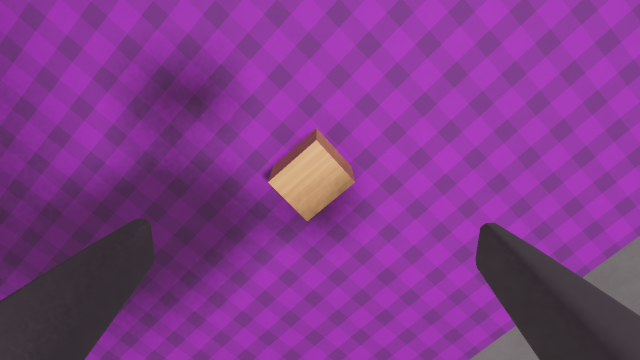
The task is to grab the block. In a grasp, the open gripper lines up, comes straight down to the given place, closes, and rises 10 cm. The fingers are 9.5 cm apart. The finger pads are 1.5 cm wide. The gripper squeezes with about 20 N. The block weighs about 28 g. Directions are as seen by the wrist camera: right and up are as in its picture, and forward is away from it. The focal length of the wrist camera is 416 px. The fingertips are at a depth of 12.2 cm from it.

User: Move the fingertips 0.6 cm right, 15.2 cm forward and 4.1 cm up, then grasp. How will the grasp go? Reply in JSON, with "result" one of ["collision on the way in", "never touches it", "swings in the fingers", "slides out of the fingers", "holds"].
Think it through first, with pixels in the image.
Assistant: Open fingertips: (255, 144) and (399, 145)
Their height above the table: 0.8 cm
Way in: clear.
The fingers overlap it by 2.5 cm from their tips.
They meet a corner or a slope.
That's too steep for friction to hold.
Answer: {"result": "slides out of the fingers"}
